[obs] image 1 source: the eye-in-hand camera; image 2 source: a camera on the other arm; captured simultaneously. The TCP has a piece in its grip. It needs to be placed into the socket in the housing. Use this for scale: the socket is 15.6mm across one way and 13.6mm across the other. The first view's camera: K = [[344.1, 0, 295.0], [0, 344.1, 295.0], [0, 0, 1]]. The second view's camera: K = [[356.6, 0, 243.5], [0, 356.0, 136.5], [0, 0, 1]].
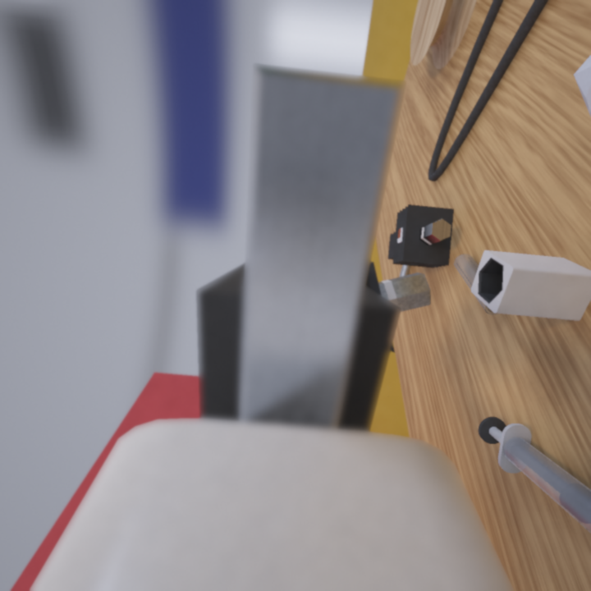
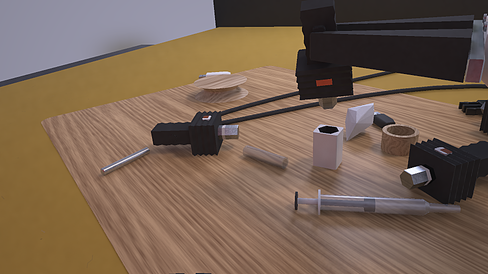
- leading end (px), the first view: [425, 288]
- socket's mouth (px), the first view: [490, 280]
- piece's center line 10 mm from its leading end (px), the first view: [398, 294]
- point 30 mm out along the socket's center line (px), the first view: [409, 272]
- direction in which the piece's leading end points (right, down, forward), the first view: [0.96, -0.24, -0.11]
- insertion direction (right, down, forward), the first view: [1.00, 0.09, 0.03]
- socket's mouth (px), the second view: [328, 129]
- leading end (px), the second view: [328, 104]
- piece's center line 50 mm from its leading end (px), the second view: [321, 46]
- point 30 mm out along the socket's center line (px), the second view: [329, 93]
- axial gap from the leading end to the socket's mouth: 23.1 mm
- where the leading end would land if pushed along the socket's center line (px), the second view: [327, 132]
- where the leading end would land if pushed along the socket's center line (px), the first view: [486, 293]
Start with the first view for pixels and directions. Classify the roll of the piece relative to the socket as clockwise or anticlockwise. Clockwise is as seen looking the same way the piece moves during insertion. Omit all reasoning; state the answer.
anticlockwise
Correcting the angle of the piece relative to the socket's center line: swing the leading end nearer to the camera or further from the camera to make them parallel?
further
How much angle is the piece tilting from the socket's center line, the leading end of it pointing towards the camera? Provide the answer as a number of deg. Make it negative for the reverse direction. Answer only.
7
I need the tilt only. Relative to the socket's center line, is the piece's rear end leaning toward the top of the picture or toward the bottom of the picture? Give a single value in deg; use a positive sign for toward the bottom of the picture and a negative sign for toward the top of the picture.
20
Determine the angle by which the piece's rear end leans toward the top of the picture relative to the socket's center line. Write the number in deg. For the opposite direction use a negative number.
-20
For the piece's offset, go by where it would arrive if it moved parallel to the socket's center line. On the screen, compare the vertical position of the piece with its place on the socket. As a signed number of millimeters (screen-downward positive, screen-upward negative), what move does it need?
-5.0 mm
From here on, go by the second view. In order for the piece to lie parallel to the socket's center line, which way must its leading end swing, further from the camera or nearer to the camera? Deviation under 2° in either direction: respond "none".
nearer
